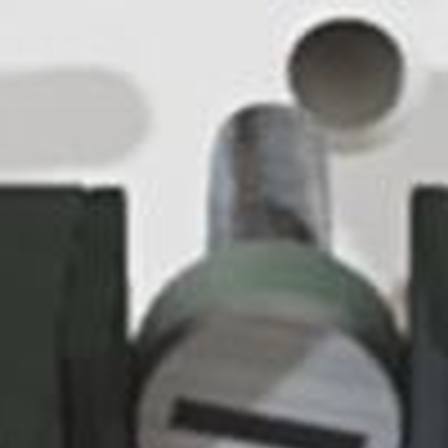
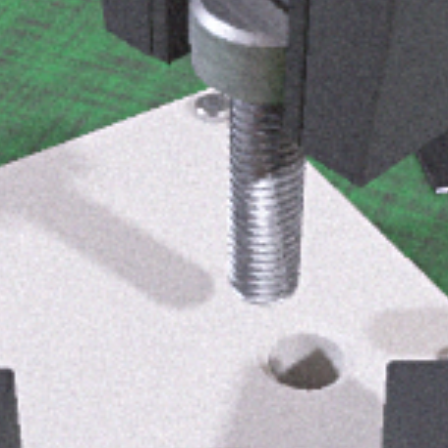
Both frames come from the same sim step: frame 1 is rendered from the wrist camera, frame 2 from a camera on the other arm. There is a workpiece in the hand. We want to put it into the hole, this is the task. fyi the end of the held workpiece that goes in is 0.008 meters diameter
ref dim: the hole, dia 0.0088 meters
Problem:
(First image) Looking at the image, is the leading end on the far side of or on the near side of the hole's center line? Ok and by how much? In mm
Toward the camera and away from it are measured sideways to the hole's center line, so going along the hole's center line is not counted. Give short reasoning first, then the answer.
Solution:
The first image: leading end at [268, 151], hole at [346, 80]
The second image: leading end at [263, 282], hole at [307, 353]
Let g be the gap along the axis, d the offset away from the first image's camera, and s the offset to the right in the first image
s ≈ -5.5 mm
In the first image it looks 4.3 mm out along the axis: 0.36 g + 0.93 d + 0.04 s = 4.3
In the second image it looks 7.5 mm out along the axis: 0.67 g - 0.59 d - 0.45 s = 7.5
Solving: g = 8.8 mm, d = 1.5 mm
Answer: 1.5 mm to the far side

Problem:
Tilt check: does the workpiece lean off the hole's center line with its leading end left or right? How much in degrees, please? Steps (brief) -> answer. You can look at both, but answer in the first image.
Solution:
Leading end at [268, 151]
30 mm back along its center line: [268, 360]
If it were straight, that would be at [268, 360]
The difference has a component of 0.0 px left
At about 18.14 px/mm, that's 0.0 / 18.14 = 0.0 mm
Its back end leans asin(0.0 / 30) = 0° that way
Answer: 0°

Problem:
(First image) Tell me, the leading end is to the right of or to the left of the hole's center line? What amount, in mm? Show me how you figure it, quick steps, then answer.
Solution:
Leading end at [268, 151], hole at [346, 80]
Gap along the axis ≈ 8.7 mm
Pushed straight in, it lands at [268, 104]
Its miss has a component of 78.4 px left
Scale that way ≈ 14.22 px/mm
Offset = 78.4 / 14.22 = 5.5 mm
Answer: 5.5 mm left

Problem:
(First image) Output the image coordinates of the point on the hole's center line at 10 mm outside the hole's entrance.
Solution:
[350, 134]

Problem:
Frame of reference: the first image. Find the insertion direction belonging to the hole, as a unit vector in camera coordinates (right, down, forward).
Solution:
[0.00, -0.39, 0.92]

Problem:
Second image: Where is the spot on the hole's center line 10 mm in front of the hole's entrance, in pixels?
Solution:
[311, 291]

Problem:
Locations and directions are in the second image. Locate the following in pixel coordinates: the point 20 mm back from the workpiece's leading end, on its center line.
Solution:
[268, 142]

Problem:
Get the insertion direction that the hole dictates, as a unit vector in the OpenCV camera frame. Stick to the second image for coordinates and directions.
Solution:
[0.02, 0.72, 0.69]

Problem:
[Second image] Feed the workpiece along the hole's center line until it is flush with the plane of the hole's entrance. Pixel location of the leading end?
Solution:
[261, 335]
